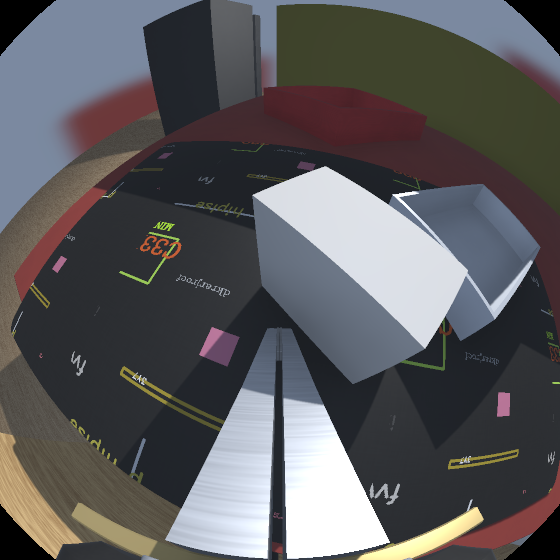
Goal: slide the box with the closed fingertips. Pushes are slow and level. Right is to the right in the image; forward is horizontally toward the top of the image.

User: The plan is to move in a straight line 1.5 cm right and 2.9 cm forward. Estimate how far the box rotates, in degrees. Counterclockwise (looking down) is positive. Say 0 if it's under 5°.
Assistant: -25

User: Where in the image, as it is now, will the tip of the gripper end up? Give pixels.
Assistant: (301, 291)

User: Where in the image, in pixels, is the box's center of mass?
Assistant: (344, 279)

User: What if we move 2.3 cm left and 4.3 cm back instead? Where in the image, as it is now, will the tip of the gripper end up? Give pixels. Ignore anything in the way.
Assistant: (237, 400)

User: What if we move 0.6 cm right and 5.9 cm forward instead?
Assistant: (286, 256)
